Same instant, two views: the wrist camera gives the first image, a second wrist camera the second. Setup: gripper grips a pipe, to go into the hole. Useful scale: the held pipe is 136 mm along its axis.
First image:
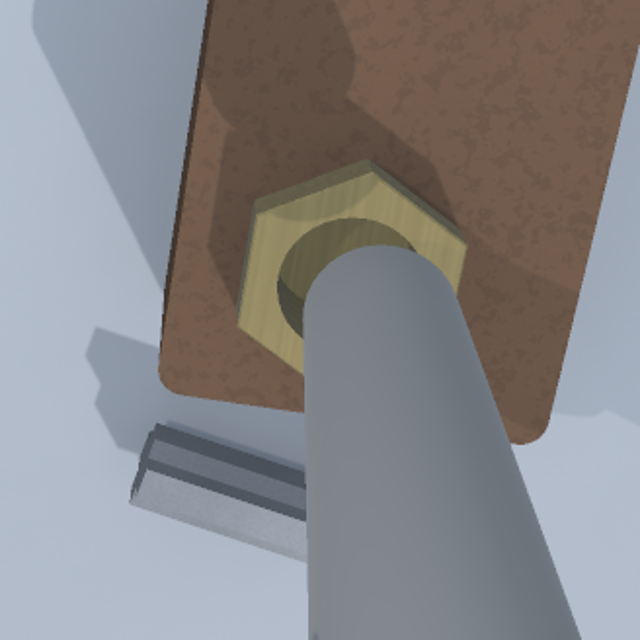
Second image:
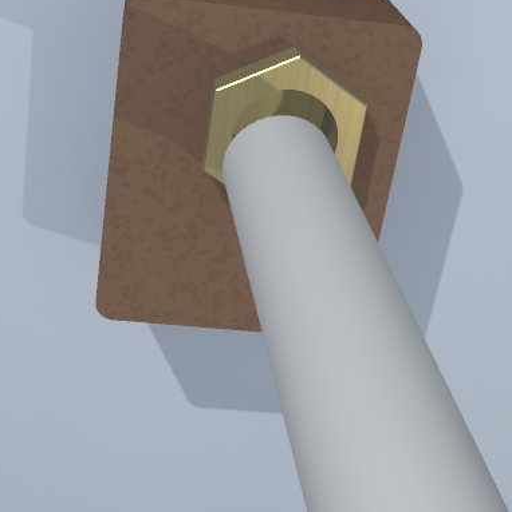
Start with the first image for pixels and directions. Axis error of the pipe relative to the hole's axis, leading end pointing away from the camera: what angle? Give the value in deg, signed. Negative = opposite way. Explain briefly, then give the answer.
If it were straight, the pipe would be seen about 25° from end-on
It's seen about 19° from end-on
Its rear end leans 25 - 19 = 6° nearer to the camera, so its leading end points further from the camera
=> 6
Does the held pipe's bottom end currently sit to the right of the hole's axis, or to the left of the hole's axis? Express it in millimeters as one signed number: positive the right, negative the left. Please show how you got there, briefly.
Leading end at (381, 319), hole at (351, 287)
Gap along the axis ≈ 15.0 mm
Pushed straight in, it lands at (370, 285)
Its miss has a component of 19.4 px to the right
Scale that way ≈ 5.62 px/mm
Offset = 19.4 / 5.62 = 3.5 mm
=> 3.5
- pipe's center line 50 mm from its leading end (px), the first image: (404, 444)
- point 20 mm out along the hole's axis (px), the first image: (363, 334)
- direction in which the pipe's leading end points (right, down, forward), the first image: [0.12, -0.19, 0.98]
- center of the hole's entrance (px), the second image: (285, 139)
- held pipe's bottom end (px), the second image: (277, 165)
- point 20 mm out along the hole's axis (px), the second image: (295, 172)
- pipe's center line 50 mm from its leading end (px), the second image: (324, 292)
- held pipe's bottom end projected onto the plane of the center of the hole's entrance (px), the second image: (271, 141)
